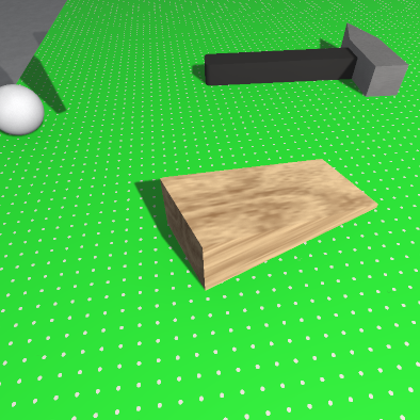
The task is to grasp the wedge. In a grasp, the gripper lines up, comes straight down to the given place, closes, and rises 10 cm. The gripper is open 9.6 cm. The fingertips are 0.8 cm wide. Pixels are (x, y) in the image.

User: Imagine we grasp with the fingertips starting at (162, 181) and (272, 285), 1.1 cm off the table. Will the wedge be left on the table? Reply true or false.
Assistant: false
